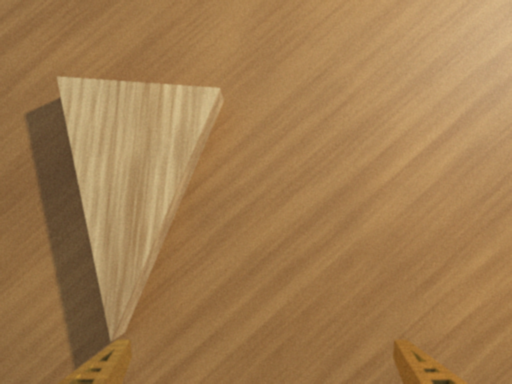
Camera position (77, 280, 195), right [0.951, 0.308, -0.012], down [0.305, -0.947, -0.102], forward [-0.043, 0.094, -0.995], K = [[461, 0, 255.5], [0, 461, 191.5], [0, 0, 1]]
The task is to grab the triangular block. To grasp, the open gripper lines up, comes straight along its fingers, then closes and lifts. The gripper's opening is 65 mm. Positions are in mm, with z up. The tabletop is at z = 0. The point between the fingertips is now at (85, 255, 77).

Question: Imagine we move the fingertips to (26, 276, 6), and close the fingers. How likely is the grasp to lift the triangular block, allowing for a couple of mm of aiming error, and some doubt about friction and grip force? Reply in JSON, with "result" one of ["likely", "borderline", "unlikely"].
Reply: {"result": "likely"}
